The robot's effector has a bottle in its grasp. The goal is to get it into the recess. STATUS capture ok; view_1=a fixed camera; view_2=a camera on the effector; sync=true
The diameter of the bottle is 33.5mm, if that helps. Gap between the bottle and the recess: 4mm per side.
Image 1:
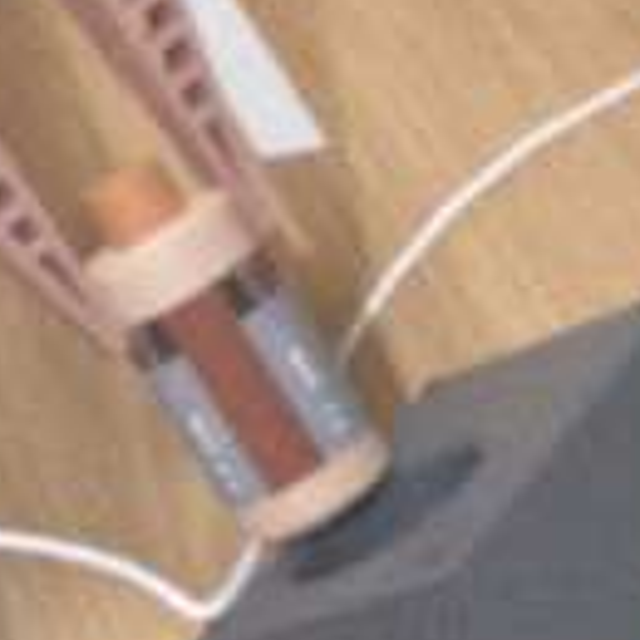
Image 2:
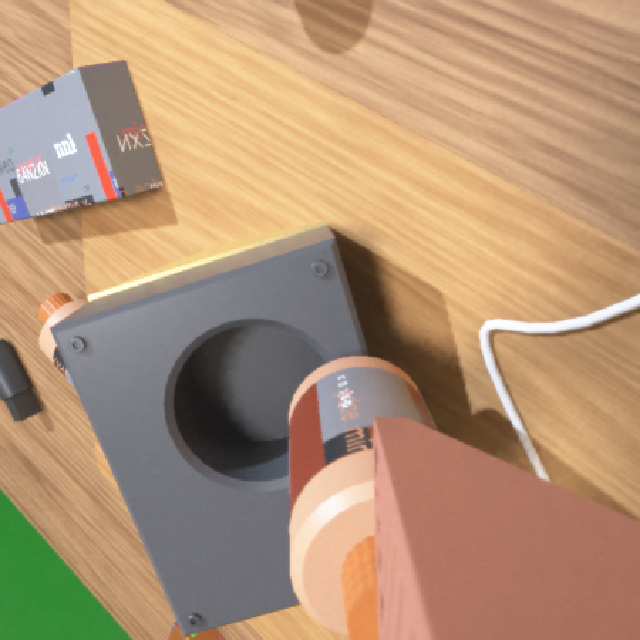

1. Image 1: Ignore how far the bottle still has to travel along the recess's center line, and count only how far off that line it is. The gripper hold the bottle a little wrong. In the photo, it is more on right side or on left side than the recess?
Left side

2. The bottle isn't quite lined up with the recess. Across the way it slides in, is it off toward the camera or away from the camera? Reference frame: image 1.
away

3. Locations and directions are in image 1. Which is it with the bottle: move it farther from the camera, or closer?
Move it closer to the camera, 23.3 mm.

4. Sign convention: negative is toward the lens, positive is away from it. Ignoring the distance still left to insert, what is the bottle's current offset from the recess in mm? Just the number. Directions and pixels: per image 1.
23.3

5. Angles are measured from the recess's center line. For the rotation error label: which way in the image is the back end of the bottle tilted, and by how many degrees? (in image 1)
Right, 4°

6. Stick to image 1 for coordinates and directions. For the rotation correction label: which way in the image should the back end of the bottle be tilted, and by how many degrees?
Left, 4°

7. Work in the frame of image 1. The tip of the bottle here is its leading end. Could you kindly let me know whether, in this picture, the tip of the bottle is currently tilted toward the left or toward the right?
The tip is tilted toward the left.

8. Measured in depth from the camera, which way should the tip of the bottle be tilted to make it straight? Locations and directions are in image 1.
Away from the camera
